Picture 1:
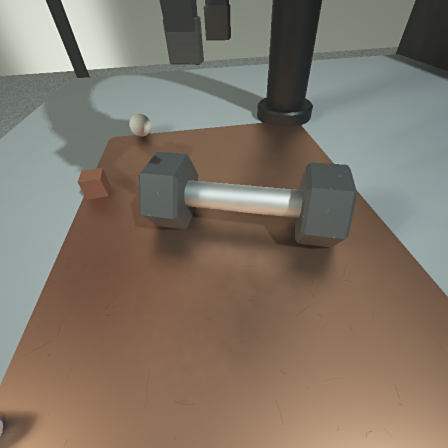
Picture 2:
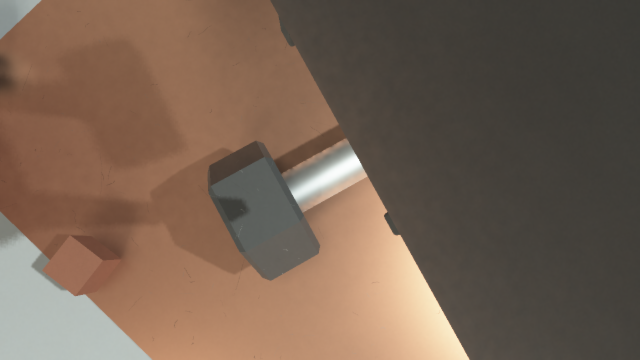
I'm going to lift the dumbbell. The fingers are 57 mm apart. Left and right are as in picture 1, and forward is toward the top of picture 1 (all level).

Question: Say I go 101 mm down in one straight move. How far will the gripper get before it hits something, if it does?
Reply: All the way
